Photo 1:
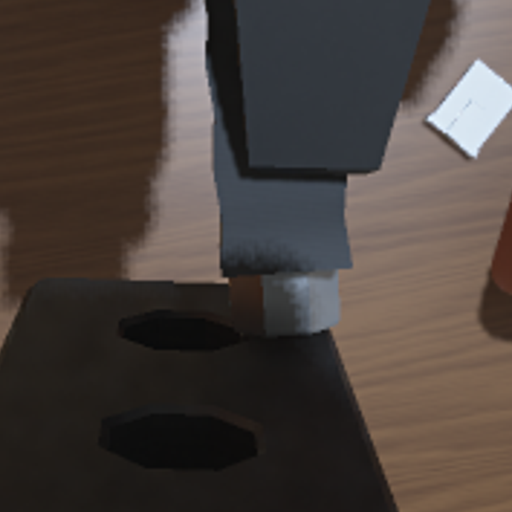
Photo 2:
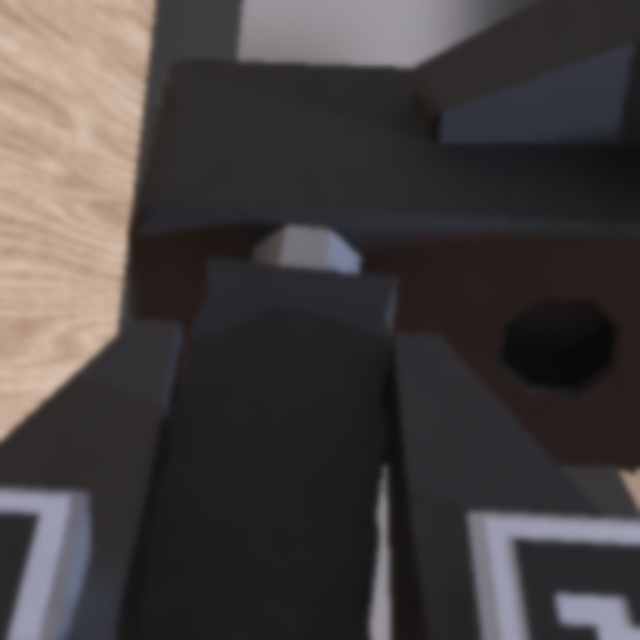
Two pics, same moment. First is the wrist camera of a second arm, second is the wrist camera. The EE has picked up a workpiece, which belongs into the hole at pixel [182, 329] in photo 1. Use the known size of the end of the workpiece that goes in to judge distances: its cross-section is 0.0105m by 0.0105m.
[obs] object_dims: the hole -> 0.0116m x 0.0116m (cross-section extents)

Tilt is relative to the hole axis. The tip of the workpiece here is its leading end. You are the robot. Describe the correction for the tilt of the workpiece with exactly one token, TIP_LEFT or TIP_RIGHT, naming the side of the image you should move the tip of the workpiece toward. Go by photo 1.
TIP_LEFT

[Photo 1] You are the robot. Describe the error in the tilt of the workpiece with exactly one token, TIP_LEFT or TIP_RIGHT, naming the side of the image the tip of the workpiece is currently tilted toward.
TIP_RIGHT

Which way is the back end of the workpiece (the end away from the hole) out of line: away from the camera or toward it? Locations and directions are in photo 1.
Away from the camera

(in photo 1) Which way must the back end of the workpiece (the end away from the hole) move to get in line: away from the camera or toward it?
Toward it

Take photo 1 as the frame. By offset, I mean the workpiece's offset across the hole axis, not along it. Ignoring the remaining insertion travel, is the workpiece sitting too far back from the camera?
Yes.

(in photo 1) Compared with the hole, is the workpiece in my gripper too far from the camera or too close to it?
It's too far from the camera.
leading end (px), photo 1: (285, 323)
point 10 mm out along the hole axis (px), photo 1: (186, 231)
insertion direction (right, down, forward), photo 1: [-0.03, 0.95, 0.30]
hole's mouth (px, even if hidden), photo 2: (306, 339)
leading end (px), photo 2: (306, 265)
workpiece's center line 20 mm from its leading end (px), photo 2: (283, 420)
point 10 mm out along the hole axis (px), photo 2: (305, 405)
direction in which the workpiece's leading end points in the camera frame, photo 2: [0.11, -0.57, 0.82]
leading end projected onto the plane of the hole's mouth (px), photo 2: (306, 259)
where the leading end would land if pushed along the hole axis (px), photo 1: (284, 332)

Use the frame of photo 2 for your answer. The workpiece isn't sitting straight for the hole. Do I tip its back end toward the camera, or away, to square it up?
Toward
